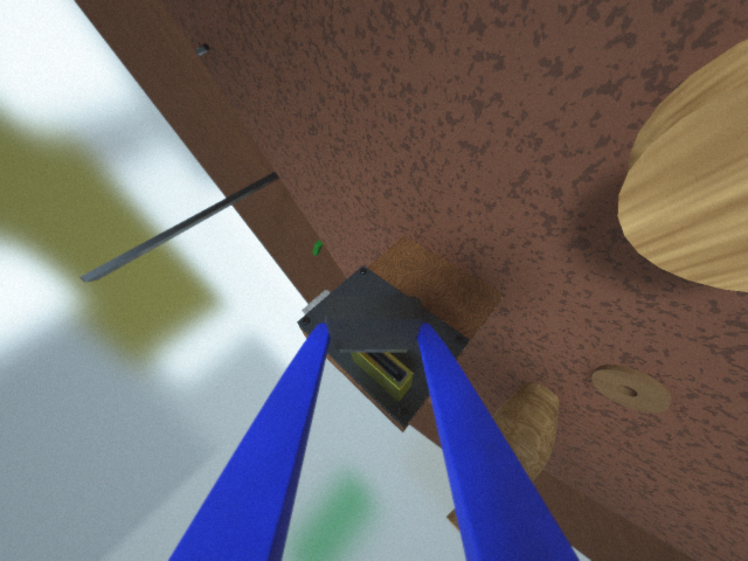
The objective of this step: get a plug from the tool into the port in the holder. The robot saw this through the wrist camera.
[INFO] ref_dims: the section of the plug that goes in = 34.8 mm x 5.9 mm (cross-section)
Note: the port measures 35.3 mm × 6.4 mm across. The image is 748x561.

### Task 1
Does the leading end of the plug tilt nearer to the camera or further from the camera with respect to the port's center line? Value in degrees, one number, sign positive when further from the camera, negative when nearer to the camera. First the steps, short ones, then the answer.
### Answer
If it were straight, the plug would be seen about 22° from end-on
It's seen about 21° from end-on
Its rear end leans 22 - 21 = 1° nearer to the camera, so its leading end points further from the camera
Answer: 1
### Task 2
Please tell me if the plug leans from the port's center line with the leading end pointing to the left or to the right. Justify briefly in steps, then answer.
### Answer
Leading end at x=374, y=347
30 mm back along its center line: x=373, y=321
If it were straight, that would be at x=371, y=320
The difference has a component of 2.6 px to the right
At about 2.3 px/mm, that's 2.6 / 2.3 = 1.1 mm
Its rear end leans asin(1.1 / 30) = 2° that way, so its leading end points to the left
Answer: Left
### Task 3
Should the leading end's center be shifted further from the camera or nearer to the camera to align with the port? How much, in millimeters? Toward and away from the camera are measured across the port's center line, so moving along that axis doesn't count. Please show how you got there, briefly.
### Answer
Leading end at x=374, y=347, port at x=379, y=357
Gap along the axis ≈ 23.1 mm
Pushed straight in, it lands at x=375, y=362
Its miss has a component of 4.3 px nearer to the camera
Scale that way ≈ 1.64 px/mm
Offset = 4.3 / 1.64 = 2.6 mm
Answer: Further, 2.6 mm
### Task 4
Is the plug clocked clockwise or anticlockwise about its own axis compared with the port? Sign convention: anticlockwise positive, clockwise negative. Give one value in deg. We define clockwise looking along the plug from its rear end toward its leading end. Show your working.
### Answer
Across its leading end, its midline runs from x=341, y=347 to x=407, y=347
Matched to the port, that would run from x=350, y=326 to x=399, y=369
So it's rolled about 42° anticlockwise
Answer: 42
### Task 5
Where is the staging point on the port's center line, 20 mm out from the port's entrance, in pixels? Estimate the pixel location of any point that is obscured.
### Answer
x=378, y=344
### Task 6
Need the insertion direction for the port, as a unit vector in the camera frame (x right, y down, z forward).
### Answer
[0.04, 0.59, 0.81]
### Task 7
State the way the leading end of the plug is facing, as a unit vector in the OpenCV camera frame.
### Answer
[0.00, 0.58, 0.82]
